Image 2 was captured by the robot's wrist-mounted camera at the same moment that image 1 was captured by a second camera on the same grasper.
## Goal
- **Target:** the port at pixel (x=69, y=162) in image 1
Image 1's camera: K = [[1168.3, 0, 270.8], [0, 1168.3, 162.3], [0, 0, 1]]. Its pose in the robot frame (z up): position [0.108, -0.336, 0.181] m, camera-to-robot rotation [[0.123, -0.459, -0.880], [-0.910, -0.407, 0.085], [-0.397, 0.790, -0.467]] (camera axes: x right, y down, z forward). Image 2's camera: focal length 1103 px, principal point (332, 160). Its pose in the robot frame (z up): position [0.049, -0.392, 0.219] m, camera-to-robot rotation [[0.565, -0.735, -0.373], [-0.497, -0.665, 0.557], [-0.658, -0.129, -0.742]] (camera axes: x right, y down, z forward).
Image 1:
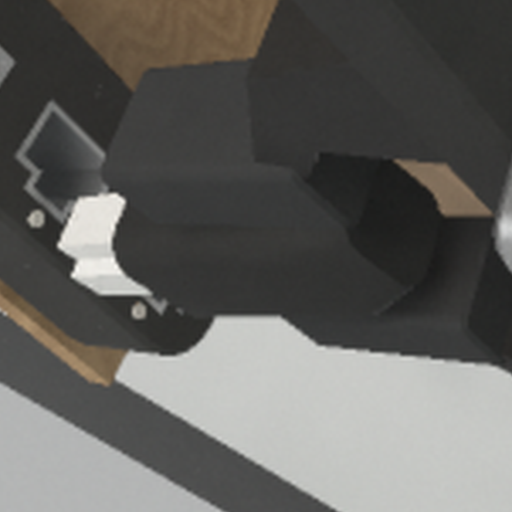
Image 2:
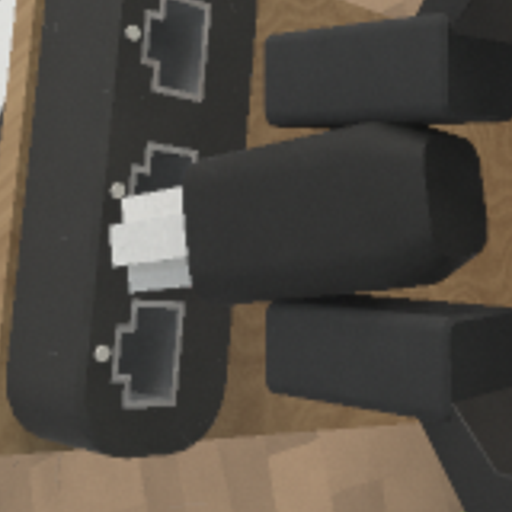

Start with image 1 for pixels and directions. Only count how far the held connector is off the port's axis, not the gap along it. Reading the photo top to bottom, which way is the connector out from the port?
Toward the bottom
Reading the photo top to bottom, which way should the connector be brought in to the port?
Toward the top
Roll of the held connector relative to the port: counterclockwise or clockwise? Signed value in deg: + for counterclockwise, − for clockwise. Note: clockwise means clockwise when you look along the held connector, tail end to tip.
7
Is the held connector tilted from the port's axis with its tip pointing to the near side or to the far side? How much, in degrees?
6 degrees to the far side
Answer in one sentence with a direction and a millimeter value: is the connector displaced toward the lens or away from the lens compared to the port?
It is displaced 0.9 mm away from the lens.
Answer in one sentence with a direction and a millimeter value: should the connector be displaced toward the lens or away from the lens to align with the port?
It should be displaced 0.9 mm toward the lens.
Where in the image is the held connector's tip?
(103, 245)
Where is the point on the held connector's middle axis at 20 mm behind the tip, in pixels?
(206, 236)
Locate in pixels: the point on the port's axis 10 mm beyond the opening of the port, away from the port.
(123, 161)
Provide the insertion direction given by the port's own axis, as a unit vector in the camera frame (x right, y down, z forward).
[-0.75, 0.02, 0.66]
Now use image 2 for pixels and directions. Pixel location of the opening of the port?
(168, 197)
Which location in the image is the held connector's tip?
(145, 244)
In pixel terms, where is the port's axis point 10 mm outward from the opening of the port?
(218, 198)
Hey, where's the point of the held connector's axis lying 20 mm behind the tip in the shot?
(258, 226)
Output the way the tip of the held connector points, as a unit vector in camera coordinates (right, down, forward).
[-0.75, 0.15, 0.64]
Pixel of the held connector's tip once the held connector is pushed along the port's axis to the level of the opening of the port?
(117, 242)
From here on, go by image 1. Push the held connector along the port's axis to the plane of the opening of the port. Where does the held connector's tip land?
(73, 244)
